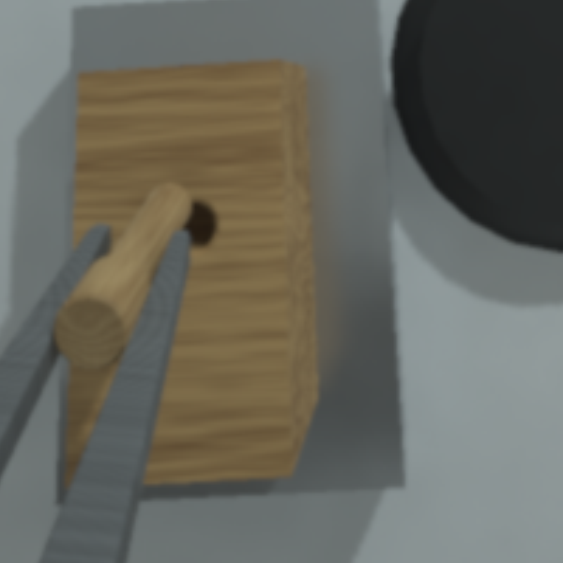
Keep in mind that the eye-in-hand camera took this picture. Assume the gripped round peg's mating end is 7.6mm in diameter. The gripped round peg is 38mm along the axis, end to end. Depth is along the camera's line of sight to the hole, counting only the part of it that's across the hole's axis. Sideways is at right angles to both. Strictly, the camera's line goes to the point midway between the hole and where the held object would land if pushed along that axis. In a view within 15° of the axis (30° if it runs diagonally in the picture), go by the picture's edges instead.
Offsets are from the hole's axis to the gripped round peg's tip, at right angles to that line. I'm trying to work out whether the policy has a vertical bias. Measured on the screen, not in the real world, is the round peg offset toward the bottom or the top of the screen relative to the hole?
Top
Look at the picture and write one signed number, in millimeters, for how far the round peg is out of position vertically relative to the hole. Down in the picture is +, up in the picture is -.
-5 mm
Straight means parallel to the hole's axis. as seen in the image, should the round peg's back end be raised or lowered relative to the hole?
it should be raised.
